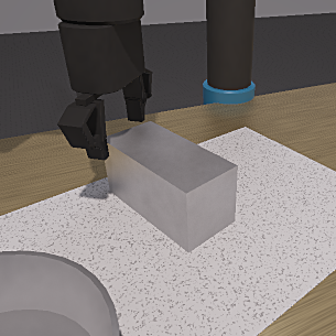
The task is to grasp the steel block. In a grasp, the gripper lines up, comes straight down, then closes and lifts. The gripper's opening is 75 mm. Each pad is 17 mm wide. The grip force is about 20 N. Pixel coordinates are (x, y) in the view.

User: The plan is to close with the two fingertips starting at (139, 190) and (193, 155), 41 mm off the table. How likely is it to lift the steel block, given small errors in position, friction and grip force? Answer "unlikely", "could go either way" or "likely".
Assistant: could go either way
